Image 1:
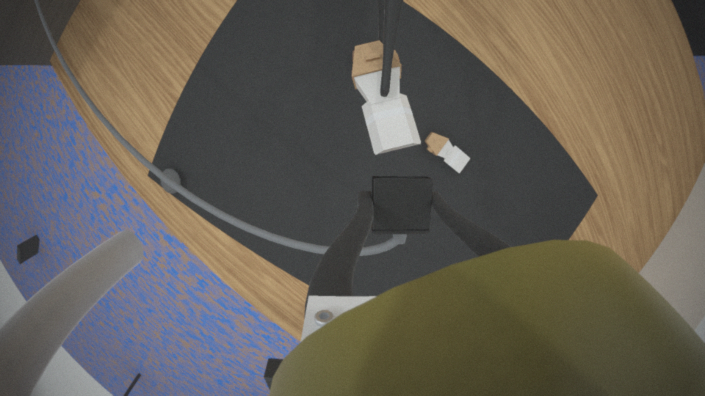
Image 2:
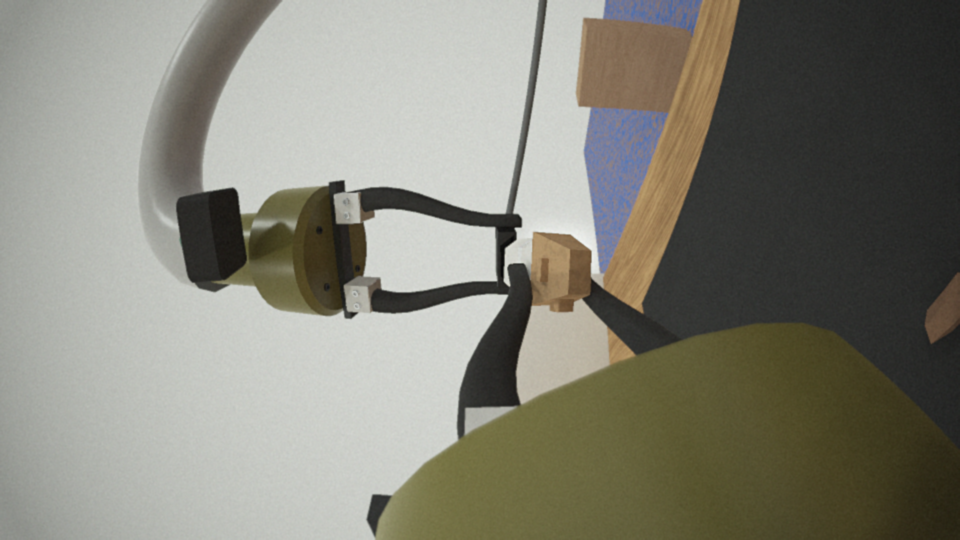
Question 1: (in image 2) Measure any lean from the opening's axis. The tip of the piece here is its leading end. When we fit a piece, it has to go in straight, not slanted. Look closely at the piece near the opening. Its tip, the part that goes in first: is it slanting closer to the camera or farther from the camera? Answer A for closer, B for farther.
B
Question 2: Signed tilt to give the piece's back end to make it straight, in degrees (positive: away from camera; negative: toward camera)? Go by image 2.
+9°
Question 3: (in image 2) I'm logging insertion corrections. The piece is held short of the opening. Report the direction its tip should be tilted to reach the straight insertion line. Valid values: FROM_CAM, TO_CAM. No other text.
TO_CAM
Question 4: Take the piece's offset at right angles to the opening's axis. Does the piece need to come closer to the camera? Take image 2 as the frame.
No.
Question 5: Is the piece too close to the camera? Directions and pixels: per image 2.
Yes.
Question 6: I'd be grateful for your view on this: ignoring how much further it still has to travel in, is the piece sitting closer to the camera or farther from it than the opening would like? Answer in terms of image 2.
closer
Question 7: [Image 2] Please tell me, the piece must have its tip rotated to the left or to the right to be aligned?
To the right.
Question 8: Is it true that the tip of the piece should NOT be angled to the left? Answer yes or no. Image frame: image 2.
yes
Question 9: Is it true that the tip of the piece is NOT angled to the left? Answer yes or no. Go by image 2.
no
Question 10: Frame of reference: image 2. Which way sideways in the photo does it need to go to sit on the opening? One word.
left
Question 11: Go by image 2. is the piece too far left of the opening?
no
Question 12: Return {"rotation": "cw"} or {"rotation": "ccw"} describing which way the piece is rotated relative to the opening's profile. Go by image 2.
{"rotation": "cw"}
